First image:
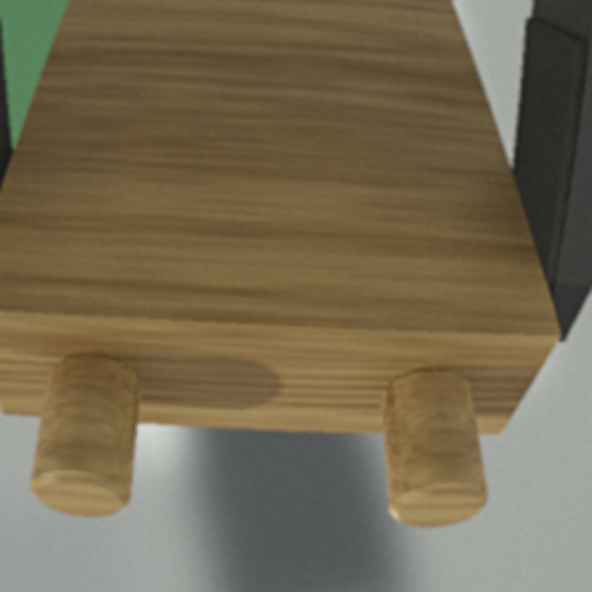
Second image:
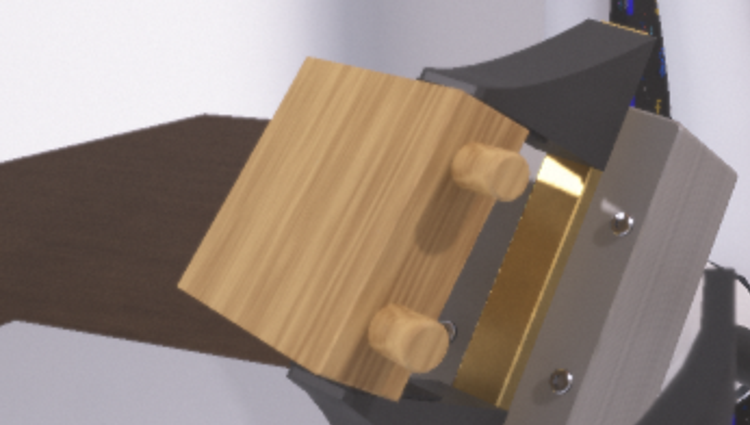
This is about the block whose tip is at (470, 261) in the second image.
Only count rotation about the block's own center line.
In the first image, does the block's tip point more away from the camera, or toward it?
Toward
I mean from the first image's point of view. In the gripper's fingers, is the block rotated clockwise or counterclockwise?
Clockwise
